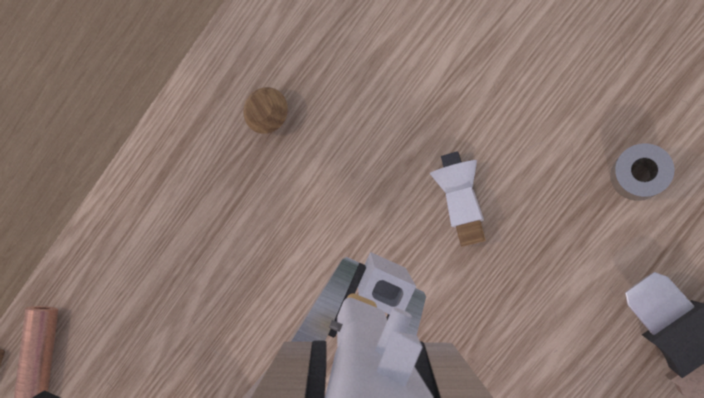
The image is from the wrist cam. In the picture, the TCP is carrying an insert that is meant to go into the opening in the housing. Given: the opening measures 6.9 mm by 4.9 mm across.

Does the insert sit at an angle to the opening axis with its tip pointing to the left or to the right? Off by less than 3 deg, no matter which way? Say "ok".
ok
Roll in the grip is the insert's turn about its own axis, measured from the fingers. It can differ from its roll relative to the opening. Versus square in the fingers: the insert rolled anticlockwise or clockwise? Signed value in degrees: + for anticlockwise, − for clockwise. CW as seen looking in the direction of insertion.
-22
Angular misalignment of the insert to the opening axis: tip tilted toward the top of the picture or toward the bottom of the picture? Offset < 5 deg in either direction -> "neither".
neither
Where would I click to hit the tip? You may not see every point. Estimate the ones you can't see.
(359, 307)
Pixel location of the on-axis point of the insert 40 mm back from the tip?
(371, 381)
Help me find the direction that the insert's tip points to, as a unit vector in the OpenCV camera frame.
[-0.03, -0.08, 1.00]
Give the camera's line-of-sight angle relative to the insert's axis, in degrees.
15 deg
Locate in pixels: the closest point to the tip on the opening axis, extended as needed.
(391, 306)
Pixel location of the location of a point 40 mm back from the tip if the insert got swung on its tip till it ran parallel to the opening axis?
(366, 375)
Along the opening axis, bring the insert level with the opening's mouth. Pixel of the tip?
(358, 294)
